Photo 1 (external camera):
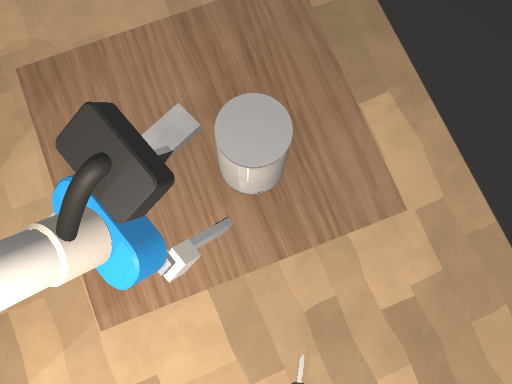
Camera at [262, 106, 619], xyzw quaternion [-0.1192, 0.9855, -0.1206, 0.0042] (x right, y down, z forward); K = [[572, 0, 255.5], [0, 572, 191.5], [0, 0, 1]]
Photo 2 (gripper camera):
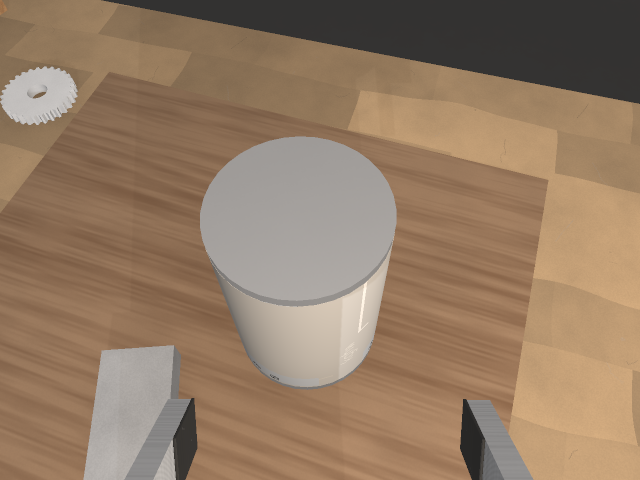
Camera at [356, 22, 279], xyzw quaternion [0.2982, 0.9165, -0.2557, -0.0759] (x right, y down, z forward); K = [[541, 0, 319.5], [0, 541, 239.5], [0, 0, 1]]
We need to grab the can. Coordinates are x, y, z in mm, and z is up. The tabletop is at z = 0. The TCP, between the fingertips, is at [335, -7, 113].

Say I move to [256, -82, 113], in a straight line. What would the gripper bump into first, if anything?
The can

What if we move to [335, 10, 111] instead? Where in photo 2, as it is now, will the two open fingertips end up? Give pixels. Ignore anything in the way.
[226, 474] and [502, 475]

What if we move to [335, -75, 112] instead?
[102, 263] and [325, 262]

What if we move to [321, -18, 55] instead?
[244, 411] and [439, 412]

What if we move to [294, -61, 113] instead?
[223, 231] and [441, 231]

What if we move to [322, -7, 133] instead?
[223, 377] and [512, 378]

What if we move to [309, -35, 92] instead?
[233, 327] and [448, 327]

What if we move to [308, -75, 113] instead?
[169, 224] and [385, 223]

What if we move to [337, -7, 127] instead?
[178, 415] and [467, 416]
